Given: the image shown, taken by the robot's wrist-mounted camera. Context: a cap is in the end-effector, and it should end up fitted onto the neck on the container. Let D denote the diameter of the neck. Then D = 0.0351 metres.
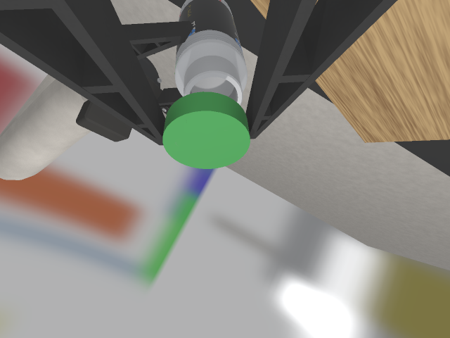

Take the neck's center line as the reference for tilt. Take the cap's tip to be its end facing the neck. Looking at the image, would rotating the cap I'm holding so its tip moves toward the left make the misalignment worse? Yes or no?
No

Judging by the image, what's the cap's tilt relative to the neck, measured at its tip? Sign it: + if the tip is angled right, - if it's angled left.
2°

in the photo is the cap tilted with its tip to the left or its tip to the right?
right

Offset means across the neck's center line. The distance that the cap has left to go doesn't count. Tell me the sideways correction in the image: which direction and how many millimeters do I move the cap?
Right, 4.7 mm

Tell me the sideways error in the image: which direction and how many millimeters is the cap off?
Left, 4.7 mm

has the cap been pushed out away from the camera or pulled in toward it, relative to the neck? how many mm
pulled in toward the camera, 3.9 mm
